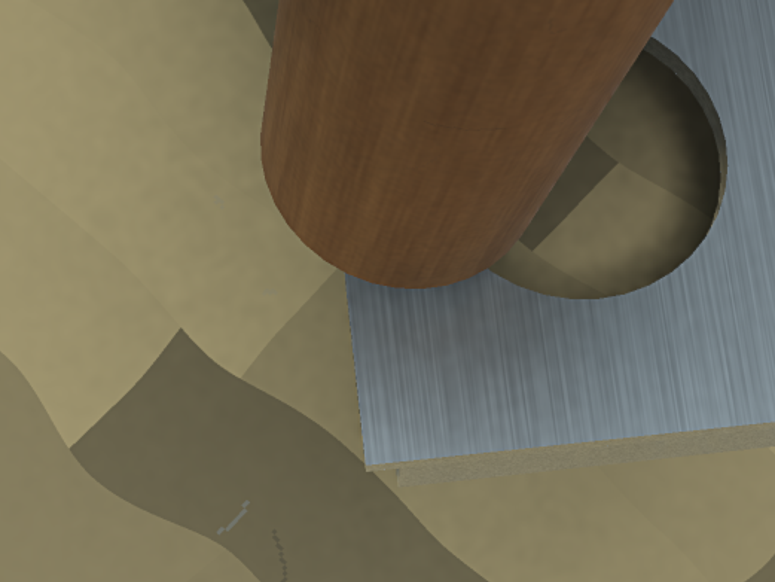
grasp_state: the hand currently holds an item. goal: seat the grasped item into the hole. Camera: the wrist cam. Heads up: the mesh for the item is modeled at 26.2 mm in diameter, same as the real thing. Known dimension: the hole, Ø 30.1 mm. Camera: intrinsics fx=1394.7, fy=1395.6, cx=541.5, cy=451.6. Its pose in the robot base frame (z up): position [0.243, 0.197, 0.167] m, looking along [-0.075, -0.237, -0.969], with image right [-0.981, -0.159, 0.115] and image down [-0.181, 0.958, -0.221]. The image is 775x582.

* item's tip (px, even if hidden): (401, 162)
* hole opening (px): (576, 152)
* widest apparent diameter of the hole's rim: 308 px
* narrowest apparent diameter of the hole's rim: 281 px
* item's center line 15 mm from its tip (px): (429, 88)
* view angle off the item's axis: 26 degrees
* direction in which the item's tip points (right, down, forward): [-0.25, 0.22, 0.94]
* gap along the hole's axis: 2.9 mm
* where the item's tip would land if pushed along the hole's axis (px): (400, 175)
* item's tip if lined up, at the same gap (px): (580, 139)
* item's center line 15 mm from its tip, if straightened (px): (404, 86)
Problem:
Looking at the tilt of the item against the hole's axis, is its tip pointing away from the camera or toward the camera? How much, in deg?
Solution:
toward, 1 degree
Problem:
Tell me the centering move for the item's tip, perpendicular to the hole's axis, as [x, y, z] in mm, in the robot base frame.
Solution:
[-16.3, -6.0, 0.0]
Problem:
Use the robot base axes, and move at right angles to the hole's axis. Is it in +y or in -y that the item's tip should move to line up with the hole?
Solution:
-y
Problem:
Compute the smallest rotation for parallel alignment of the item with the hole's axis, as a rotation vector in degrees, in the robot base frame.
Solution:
[-1, 8, 0]
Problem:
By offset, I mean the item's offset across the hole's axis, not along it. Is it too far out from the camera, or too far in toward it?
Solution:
Too far in toward the camera, 6.0 mm.
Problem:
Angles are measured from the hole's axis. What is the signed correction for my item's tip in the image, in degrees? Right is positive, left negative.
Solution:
8°
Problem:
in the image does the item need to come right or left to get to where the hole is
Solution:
right
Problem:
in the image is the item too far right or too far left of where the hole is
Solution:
too far left
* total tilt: 8 degrees
